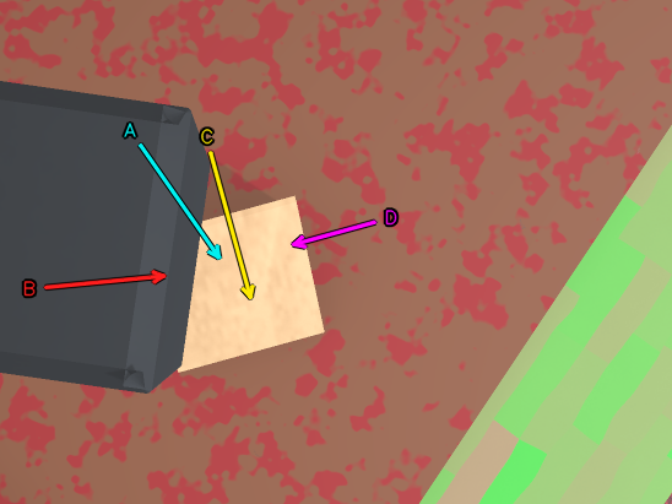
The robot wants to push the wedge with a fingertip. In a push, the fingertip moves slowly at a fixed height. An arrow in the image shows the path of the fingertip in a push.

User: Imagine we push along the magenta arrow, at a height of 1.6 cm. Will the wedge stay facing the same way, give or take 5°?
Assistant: Yes
